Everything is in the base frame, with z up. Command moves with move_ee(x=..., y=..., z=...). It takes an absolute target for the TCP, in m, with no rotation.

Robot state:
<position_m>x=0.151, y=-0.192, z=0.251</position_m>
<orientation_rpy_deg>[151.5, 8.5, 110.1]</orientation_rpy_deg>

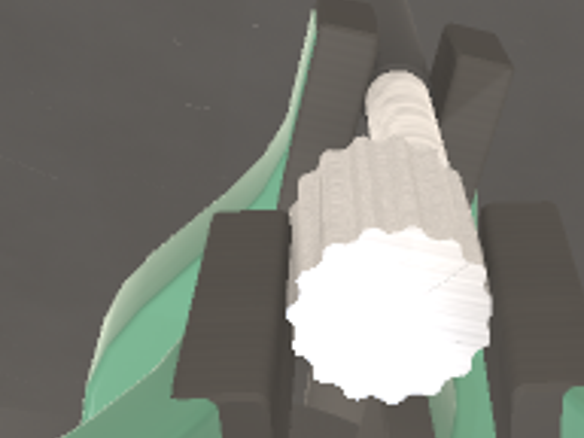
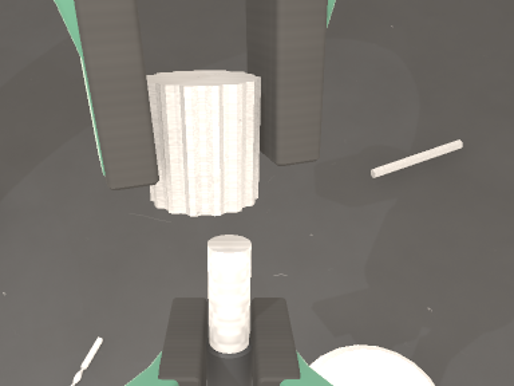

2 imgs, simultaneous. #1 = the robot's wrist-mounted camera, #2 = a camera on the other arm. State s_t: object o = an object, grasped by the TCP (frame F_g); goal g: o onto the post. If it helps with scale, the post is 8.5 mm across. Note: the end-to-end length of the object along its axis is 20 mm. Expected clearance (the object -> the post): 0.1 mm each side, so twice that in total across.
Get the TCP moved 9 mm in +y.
move_ee(x=0.151, y=-0.183, z=0.251)

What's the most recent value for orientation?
[151.5, 8.5, 110.1]
